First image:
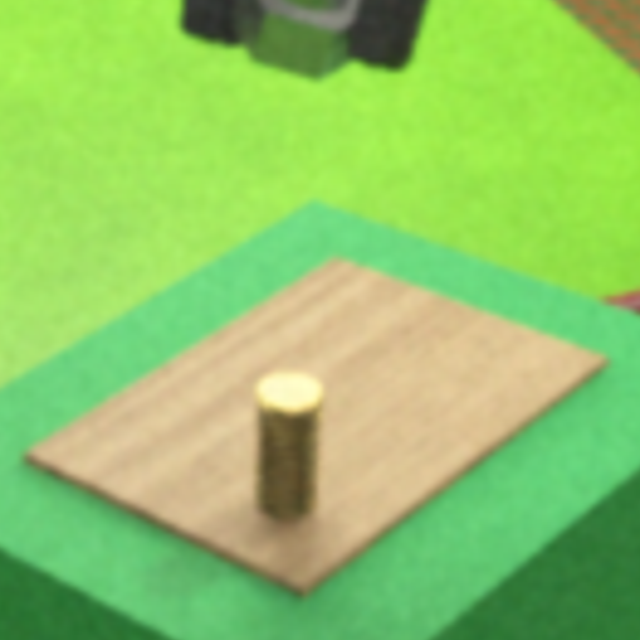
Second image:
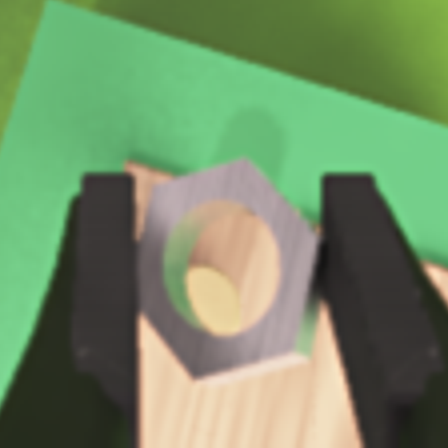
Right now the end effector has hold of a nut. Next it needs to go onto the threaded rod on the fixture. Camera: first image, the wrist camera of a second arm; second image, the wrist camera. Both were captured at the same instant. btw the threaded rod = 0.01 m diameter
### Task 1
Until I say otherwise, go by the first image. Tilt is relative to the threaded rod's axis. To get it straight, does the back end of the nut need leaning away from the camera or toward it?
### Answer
Away from the camera

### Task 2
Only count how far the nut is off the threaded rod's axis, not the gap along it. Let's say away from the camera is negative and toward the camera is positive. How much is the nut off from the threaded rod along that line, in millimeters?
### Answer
+2.1 mm

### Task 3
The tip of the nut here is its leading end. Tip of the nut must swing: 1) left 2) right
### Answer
2

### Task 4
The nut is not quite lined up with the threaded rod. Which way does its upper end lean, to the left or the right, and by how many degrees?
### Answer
To the right, 14°

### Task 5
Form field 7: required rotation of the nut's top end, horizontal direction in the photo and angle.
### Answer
Left, 14°

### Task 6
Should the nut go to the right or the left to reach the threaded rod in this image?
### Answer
The right

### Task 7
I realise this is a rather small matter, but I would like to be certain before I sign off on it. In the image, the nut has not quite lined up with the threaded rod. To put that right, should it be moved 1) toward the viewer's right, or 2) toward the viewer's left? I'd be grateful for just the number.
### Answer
1

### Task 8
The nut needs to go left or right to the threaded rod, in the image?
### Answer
Right
